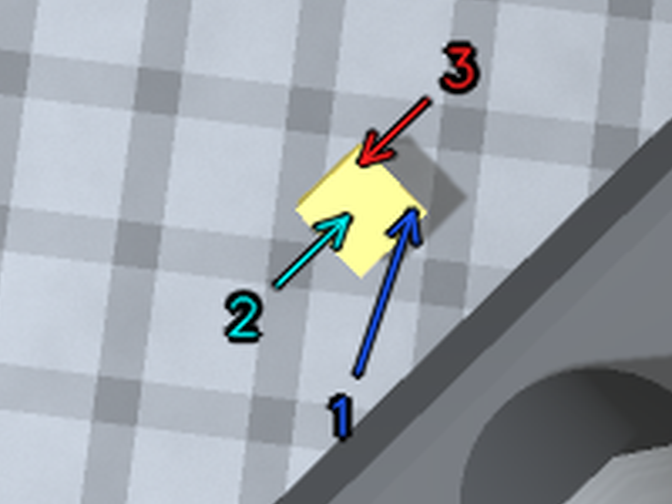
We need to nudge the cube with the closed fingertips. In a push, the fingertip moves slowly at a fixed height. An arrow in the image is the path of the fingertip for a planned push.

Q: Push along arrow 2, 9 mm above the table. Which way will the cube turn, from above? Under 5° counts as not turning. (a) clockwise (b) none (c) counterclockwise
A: b
